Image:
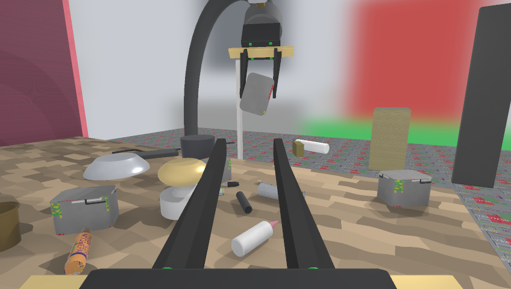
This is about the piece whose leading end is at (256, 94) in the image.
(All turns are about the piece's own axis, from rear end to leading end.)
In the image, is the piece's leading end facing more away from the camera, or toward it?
Toward
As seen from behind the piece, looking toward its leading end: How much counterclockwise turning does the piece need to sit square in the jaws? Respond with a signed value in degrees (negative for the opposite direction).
-17
